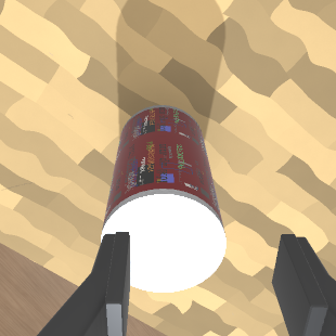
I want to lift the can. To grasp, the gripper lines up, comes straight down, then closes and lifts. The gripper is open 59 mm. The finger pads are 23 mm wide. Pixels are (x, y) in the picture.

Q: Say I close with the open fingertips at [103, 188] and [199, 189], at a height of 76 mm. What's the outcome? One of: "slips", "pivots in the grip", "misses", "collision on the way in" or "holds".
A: collision on the way in
